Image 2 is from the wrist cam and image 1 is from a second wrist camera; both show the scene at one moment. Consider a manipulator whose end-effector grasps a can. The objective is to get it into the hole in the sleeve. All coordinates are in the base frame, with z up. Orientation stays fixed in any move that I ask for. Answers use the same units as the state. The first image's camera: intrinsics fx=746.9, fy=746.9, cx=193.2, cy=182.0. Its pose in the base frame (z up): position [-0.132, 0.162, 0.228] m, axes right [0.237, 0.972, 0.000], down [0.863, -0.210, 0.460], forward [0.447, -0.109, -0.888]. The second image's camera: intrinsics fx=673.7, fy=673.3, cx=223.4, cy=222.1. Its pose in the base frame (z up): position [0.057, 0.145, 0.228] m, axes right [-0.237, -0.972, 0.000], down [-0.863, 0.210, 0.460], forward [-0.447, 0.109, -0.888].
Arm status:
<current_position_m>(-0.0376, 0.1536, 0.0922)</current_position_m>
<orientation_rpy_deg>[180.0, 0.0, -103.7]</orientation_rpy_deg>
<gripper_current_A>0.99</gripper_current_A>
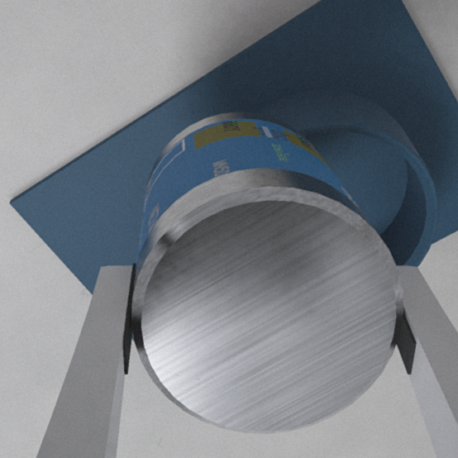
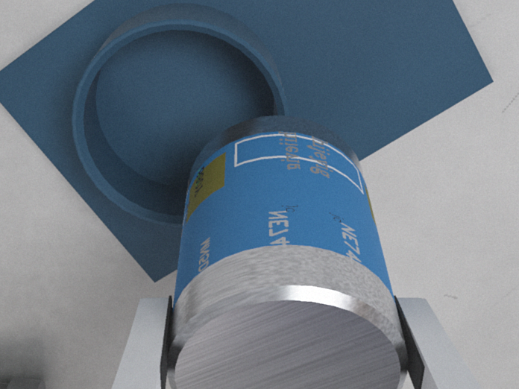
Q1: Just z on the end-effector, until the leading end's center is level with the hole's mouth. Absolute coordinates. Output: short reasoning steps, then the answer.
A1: Now at (-0.0376, 0.1536, 0.0922)
Move by (0.0000, 0.0000, -0.0117)
x: -0.0376 + 0.0000 = -0.0376
y: 0.1536 + 0.0000 = 0.1536
z: 0.0922 - 0.0117 = 0.0805
Answer: (-0.0376, 0.1536, 0.0805)
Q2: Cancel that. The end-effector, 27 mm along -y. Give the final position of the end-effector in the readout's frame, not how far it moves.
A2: (-0.0376, 0.1266, 0.0922)
